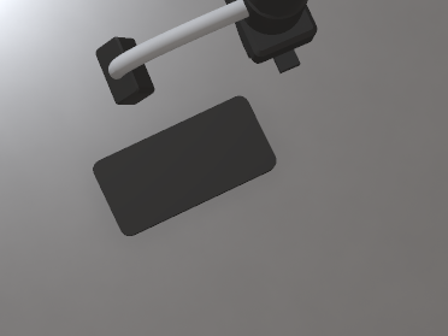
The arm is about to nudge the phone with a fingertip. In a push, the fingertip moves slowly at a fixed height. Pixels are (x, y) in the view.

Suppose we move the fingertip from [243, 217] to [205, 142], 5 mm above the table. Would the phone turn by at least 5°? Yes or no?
Yes
